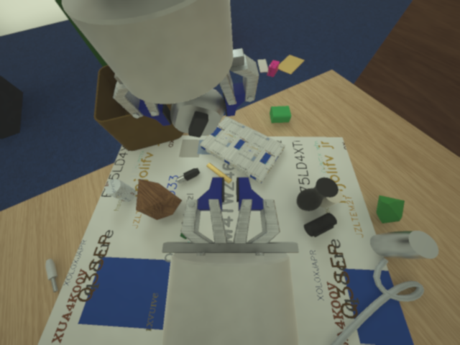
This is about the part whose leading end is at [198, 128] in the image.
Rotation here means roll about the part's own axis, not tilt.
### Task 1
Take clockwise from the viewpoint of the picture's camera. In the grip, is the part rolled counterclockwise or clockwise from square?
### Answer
clockwise
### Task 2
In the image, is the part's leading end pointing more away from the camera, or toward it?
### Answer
toward
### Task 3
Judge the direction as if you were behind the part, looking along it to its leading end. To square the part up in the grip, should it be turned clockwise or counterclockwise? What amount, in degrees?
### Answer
clockwise, 31 deg
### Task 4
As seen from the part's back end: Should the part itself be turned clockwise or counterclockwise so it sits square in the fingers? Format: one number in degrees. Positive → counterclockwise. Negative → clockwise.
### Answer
-31
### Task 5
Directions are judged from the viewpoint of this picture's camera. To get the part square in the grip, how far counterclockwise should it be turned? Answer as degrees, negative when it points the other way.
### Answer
+31
